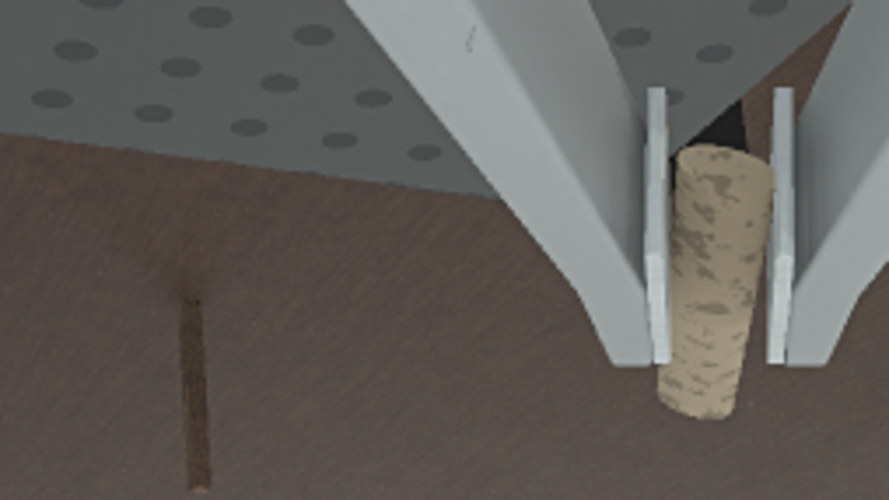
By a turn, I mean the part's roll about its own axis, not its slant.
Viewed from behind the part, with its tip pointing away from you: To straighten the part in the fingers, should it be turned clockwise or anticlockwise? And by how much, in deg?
Anticlockwise, 15°

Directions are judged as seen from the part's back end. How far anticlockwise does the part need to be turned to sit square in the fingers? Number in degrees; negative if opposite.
+15

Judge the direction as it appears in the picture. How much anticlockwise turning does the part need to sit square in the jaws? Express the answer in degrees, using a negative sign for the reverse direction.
+15
